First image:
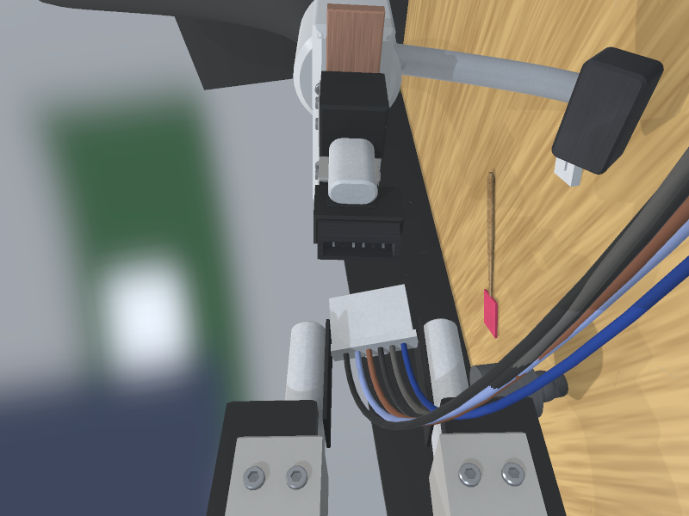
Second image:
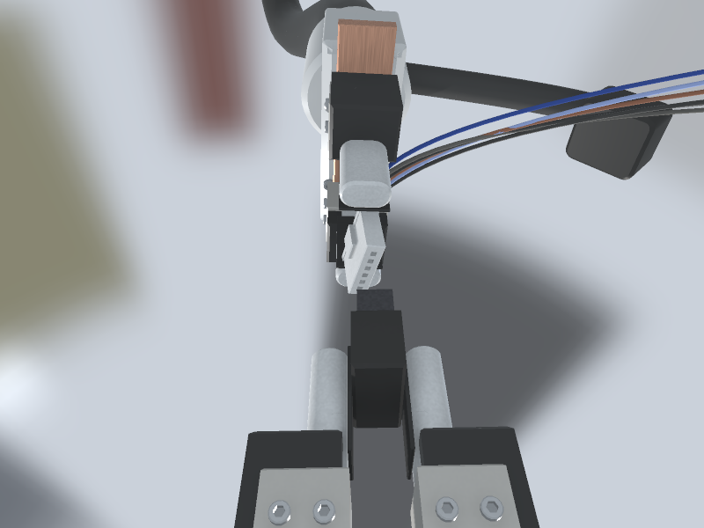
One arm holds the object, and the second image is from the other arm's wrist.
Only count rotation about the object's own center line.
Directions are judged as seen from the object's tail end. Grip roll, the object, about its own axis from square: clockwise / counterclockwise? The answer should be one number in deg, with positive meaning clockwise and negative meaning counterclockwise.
-11
